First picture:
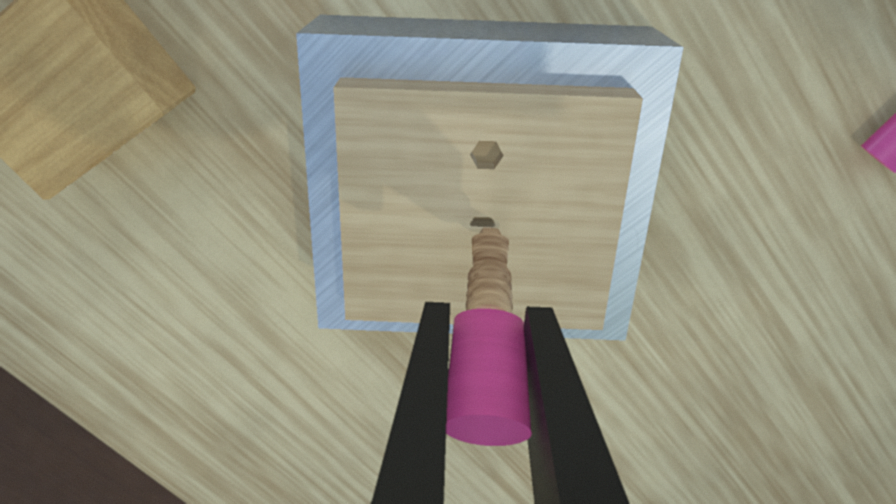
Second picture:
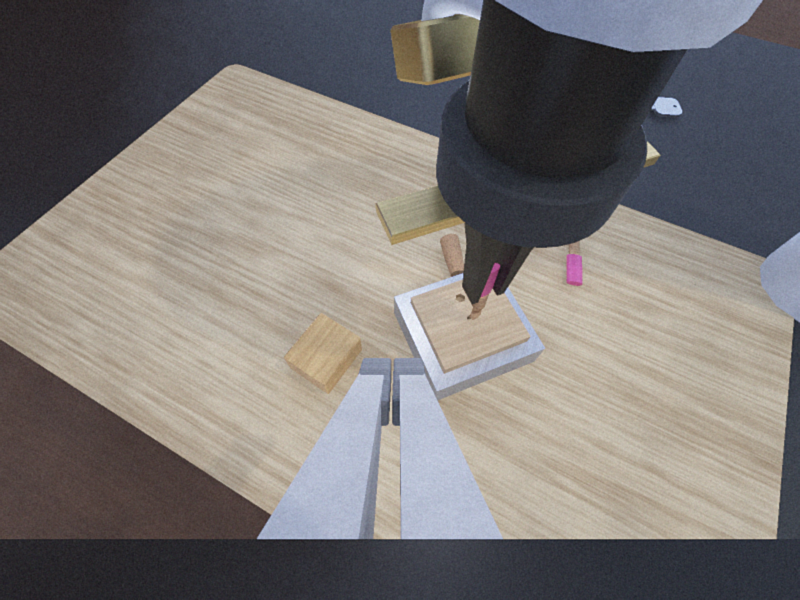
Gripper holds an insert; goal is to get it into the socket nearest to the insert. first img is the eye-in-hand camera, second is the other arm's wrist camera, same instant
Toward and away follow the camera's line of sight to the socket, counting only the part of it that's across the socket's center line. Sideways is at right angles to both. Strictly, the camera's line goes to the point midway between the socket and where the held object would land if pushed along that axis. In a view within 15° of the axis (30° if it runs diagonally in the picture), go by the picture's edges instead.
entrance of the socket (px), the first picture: (482, 222)
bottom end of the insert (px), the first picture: (490, 231)
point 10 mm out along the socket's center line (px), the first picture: (483, 243)
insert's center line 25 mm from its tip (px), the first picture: (489, 288)
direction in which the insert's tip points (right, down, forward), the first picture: [0.07, -0.47, 0.88]
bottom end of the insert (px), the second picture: (474, 318)
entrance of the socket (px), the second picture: (470, 317)
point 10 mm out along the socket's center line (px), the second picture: (472, 310)
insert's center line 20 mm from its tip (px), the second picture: (478, 304)
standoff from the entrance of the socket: 0 mm
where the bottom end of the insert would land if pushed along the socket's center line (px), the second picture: (474, 318)
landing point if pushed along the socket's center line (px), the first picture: (490, 230)
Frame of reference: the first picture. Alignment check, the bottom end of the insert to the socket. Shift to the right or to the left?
left
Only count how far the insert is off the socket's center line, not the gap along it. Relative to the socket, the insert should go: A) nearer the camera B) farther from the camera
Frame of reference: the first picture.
A
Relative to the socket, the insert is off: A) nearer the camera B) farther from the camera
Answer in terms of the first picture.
B
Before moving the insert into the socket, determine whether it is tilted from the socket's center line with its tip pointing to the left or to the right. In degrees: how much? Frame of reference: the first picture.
2.5° right
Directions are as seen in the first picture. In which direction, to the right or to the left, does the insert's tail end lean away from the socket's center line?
left
